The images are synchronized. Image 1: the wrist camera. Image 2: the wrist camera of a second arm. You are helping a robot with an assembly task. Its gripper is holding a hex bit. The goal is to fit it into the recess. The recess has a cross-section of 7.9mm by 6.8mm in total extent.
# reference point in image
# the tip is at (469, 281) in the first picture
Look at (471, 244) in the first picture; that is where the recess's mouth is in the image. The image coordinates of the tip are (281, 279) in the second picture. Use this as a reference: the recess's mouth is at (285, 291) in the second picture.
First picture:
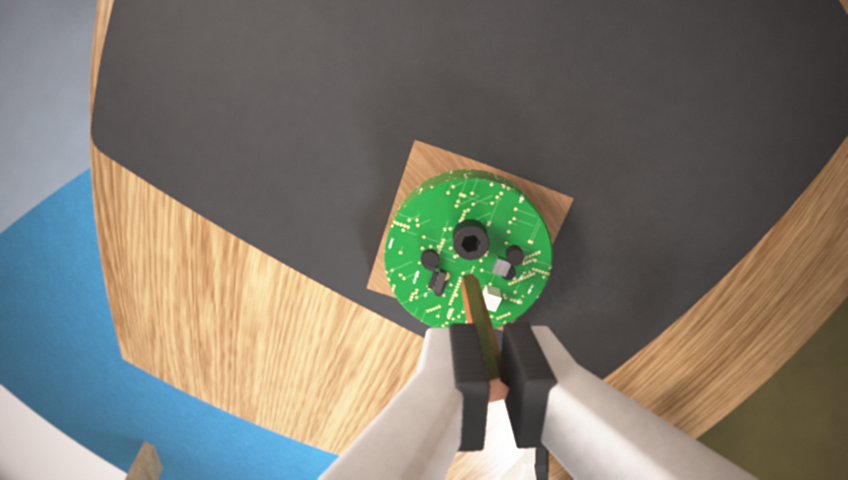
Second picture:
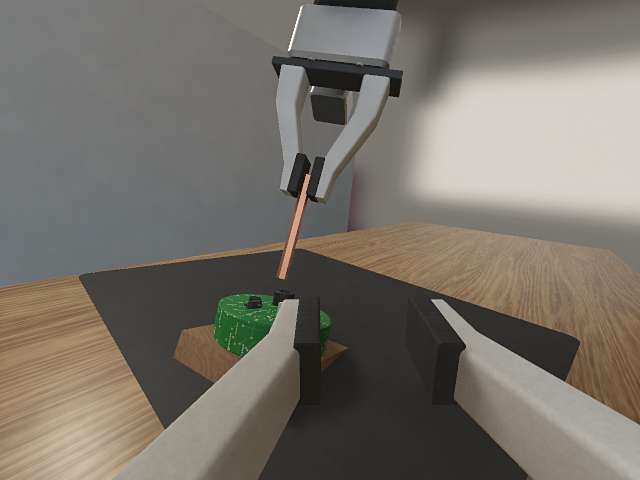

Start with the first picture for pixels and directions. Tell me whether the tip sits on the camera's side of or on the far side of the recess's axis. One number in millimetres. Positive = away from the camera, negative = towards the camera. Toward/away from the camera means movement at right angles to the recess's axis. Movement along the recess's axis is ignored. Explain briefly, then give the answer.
The first picture: tip at (469, 281), recess at (471, 244)
The second picture: tip at (281, 279), recess at (285, 291)
Let g be the gap along the axis, d the offset away from the first picture's camera, and s the offset to the right in the first picture
s ≈ -2.6 mm
In the first picture it looks 14.0 mm out along the axis: 0.38 g + 0.93 d + 0.02 s = 14.0
In the second picture it looks 7.5 mm out along the axis: 0.98 g - 0.19 d - 0.02 s = 7.5
Solving: g = 9.8 mm, d = 11.1 mm
Final answer: +11.1

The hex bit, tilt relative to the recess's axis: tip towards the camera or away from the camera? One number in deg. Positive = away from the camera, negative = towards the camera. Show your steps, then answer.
Tip at (469, 281)
50 mm back along its center line: (484, 344)
If it were straight, that would be at (477, 363)
The difference has a component of 16.7 px towards the camera
At about 2.87 px/mm, that's 16.7 / 2.87 = 5.8 mm
Its back end leans asin(5.8 / 50) = 7° that way, so its tip points away from the camera
Final answer: +7

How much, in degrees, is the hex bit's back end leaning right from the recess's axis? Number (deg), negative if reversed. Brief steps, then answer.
Tip at (469, 281)
50 mm back along its center line: (484, 344)
If it were straight, that would be at (477, 363)
The difference has a component of 8.8 px right
At about 3.65 px/mm, that's 8.8 / 3.65 = 2.4 mm
Its back end leans asin(2.4 / 50) = 3° that way, so its tip points left
Final answer: +3

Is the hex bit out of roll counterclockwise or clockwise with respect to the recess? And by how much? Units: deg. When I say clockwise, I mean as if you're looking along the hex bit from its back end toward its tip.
counterclockwise, 6 degrees
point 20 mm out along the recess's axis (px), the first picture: (474, 265)
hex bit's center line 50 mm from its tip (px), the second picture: (300, 206)
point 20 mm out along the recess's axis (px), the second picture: (290, 263)
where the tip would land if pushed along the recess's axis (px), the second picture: (278, 293)
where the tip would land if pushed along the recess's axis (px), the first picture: (468, 270)
